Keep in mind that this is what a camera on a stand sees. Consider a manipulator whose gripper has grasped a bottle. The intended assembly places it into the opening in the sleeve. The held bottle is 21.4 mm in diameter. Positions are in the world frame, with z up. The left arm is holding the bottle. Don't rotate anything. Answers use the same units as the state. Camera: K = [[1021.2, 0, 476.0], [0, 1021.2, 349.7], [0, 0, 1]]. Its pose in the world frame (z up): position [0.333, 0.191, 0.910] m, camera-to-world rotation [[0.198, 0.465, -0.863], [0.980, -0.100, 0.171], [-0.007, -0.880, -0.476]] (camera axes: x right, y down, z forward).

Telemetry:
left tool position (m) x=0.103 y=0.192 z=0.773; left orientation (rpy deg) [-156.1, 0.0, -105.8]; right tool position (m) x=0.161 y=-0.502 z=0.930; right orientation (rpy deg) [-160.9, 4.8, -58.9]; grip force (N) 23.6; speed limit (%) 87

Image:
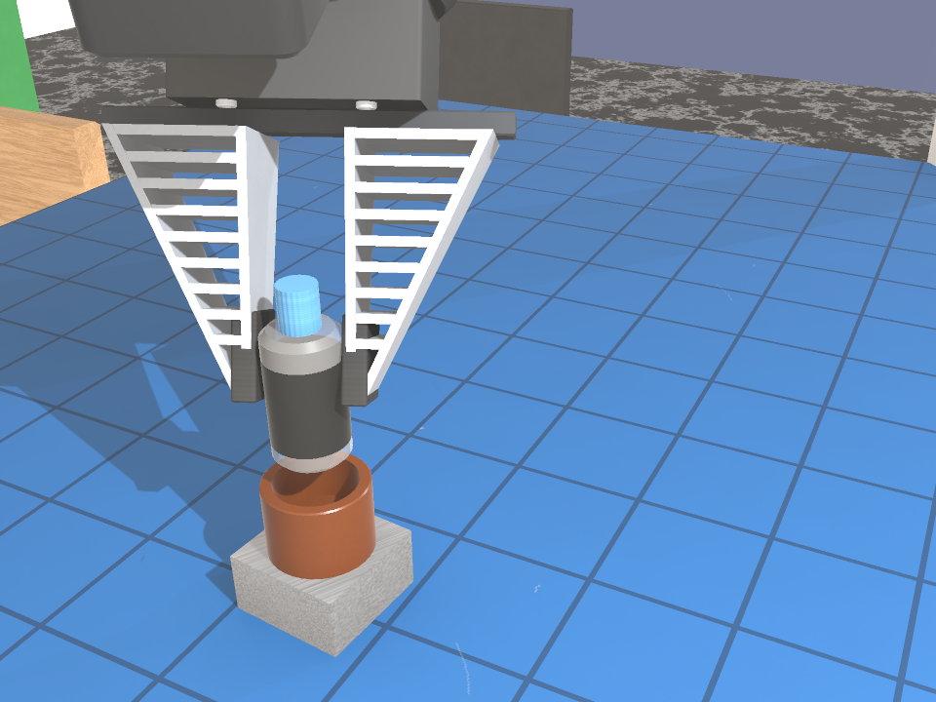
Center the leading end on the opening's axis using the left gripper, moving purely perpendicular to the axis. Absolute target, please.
x=0.104 y=0.192 z=0.773
